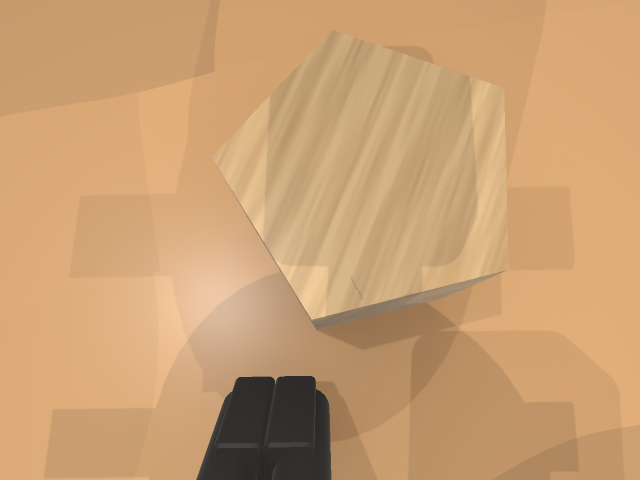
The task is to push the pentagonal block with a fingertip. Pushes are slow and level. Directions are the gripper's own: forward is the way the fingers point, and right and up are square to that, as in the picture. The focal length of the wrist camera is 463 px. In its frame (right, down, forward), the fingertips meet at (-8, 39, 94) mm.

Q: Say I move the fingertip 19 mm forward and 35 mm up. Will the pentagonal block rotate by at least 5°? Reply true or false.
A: true

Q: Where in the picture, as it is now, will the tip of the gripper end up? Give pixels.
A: (278, 242)

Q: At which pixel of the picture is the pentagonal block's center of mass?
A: (364, 202)

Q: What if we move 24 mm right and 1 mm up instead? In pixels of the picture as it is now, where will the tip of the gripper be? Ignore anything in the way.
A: (398, 424)

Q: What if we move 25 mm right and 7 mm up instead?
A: (404, 398)
